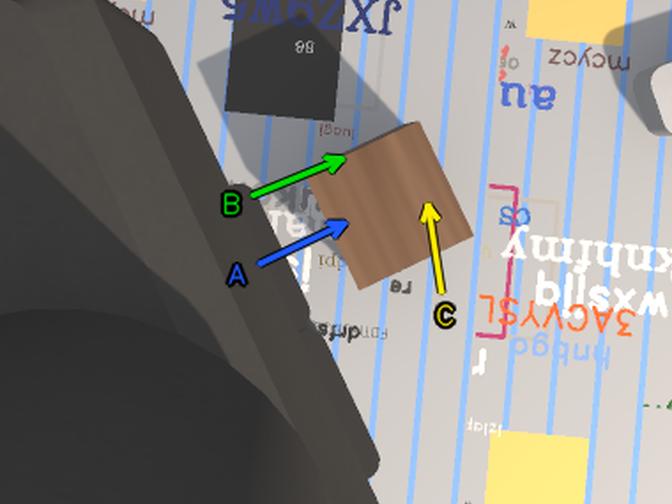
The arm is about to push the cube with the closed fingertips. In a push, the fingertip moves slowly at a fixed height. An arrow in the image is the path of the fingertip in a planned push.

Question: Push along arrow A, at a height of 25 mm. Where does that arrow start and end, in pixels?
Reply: From [260, 263] to [344, 223]

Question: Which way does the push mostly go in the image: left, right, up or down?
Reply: right

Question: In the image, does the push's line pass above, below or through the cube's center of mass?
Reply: Through it

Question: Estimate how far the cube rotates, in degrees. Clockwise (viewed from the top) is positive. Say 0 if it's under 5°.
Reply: 0
